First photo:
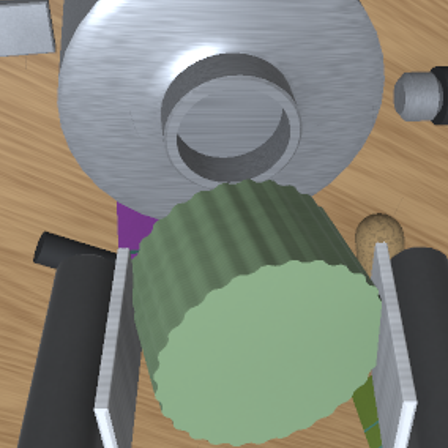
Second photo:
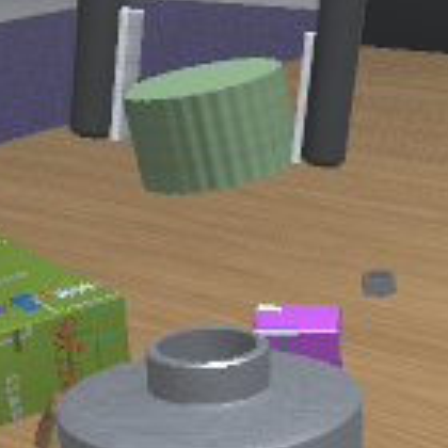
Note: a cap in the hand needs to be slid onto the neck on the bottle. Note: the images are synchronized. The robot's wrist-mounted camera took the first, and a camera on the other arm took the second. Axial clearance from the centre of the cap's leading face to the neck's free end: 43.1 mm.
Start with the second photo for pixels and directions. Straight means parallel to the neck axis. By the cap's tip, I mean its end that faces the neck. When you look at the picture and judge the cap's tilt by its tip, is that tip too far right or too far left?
The tip is too far right.
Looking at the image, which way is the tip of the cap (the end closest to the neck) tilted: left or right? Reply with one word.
right
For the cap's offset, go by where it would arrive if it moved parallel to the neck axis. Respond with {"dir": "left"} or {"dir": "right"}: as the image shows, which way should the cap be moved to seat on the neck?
{"dir": "left"}
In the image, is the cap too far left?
No
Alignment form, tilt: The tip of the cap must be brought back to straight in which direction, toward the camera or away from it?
The tip must be brought back 3.6° toward the camera.
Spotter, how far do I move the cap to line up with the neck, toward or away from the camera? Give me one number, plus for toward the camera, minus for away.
-4.2 mm
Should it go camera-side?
No.
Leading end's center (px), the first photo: (235, 271)
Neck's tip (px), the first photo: (234, 137)
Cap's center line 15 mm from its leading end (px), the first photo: (263, 332)
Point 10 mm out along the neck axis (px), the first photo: (240, 165)
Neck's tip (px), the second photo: (207, 344)
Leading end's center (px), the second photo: (220, 168)
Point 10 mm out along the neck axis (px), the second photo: (205, 304)
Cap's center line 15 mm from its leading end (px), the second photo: (207, 104)
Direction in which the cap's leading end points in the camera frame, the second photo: [0.18, 0.90, 0.39]
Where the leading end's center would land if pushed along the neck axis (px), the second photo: (229, 348)
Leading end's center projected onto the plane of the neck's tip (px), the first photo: (206, 126)
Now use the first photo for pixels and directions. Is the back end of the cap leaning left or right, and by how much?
Right, 9.2°
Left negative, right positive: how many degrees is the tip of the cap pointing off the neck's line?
-9.2°
